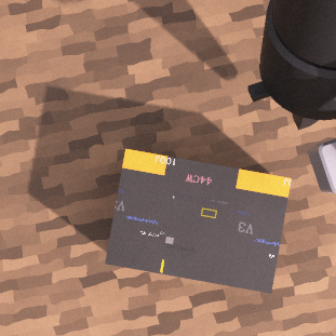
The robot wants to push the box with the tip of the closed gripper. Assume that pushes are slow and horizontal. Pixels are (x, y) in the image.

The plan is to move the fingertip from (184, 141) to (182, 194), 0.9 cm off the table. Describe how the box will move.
It slides, and turns counterclockwise by about 10° (seen from above).
